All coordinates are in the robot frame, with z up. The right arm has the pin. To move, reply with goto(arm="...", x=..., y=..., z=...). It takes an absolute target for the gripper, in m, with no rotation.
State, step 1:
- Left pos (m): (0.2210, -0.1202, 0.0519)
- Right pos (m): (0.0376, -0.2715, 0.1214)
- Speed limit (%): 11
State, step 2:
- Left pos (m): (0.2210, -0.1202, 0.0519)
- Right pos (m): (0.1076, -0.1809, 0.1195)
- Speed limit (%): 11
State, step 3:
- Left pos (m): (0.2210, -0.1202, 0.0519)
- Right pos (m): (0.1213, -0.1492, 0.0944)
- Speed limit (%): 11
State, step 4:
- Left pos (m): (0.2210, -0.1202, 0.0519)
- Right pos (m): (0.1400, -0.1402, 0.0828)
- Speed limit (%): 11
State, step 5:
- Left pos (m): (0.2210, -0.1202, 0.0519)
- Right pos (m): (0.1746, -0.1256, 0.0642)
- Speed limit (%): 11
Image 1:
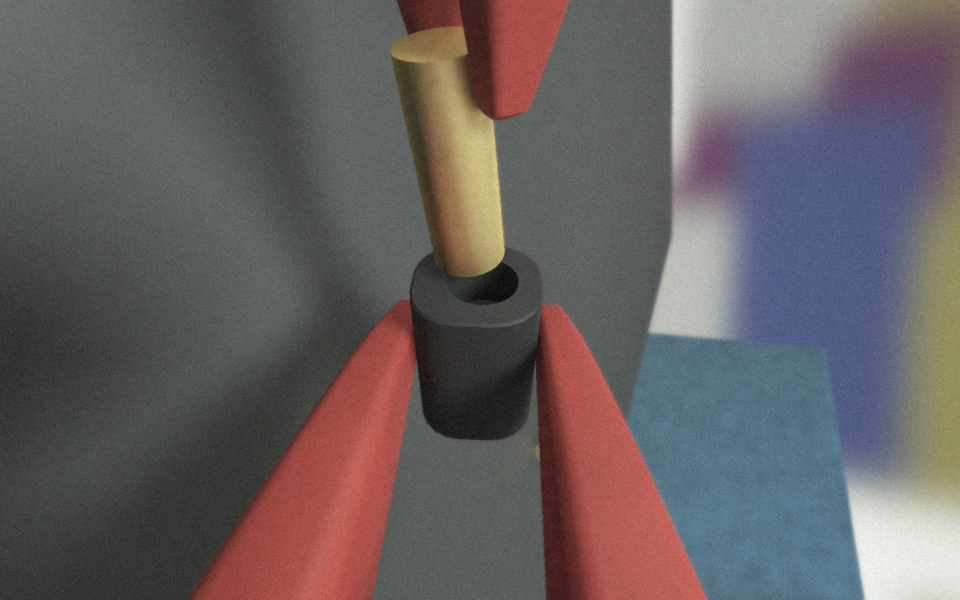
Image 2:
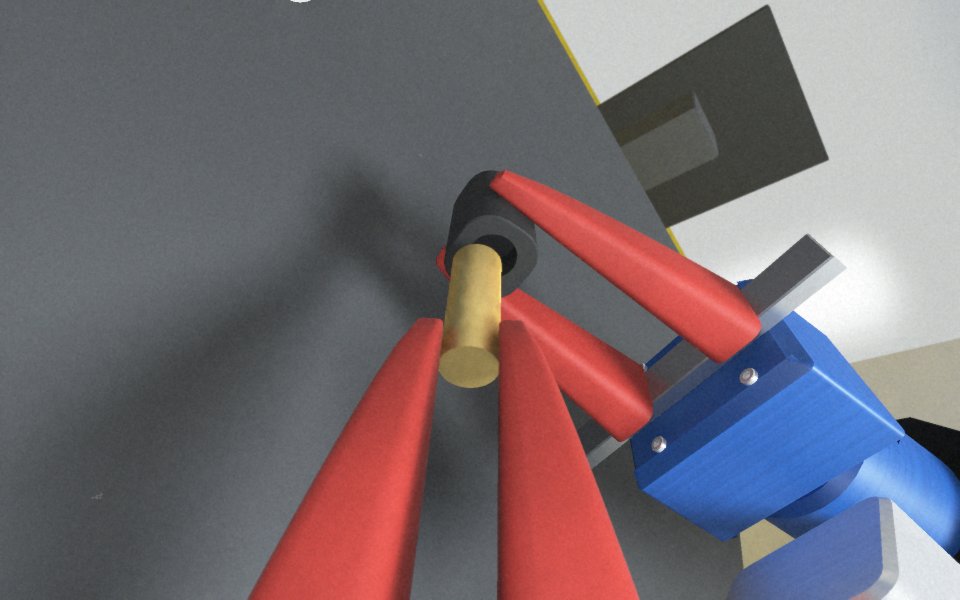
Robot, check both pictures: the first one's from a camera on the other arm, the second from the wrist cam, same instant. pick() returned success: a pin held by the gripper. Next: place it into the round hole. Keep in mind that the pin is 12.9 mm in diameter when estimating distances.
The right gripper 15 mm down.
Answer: goto(arm="right", x=0.1746, y=-0.1256, z=0.0492)
